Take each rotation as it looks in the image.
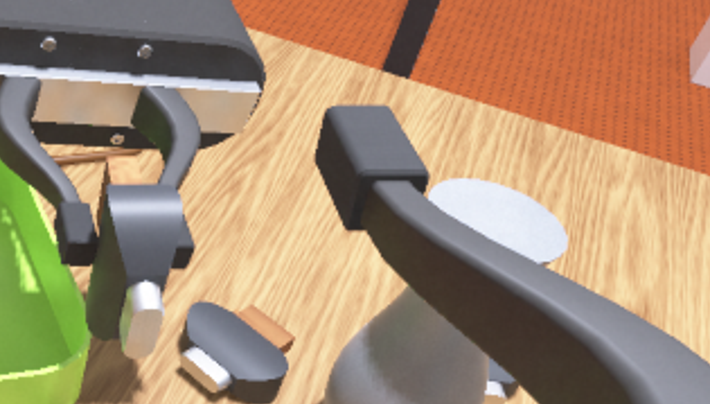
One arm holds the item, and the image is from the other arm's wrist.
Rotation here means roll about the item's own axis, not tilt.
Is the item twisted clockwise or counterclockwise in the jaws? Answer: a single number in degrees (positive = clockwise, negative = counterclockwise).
-7
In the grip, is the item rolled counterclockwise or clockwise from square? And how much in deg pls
7° counterclockwise
